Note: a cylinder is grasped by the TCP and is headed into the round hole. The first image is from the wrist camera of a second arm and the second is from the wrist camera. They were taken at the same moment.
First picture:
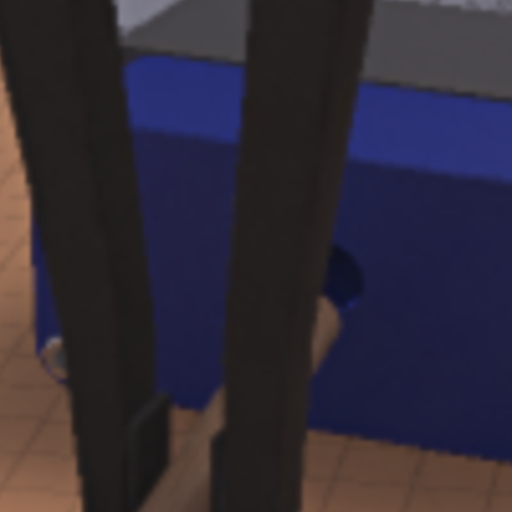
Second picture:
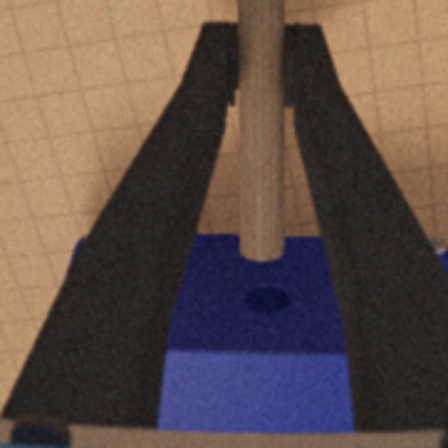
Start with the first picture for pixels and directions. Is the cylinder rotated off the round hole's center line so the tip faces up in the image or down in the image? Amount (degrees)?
10° up
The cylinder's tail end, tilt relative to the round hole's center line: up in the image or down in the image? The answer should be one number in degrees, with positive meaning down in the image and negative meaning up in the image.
10
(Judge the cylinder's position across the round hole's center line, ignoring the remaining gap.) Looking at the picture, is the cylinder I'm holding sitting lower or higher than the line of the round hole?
lower
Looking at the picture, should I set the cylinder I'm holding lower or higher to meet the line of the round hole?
higher
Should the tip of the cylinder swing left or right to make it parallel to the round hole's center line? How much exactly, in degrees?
1° right
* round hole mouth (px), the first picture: (328, 277)
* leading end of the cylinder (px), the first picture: (306, 318)
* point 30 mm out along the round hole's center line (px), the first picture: (241, 365)
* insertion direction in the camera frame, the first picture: [0.28, -0.40, 0.87]
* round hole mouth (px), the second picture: (267, 297)
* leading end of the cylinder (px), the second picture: (262, 250)
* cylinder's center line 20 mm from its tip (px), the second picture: (261, 157)
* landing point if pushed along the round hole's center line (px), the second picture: (261, 294)
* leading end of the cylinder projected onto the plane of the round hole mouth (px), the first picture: (337, 286)
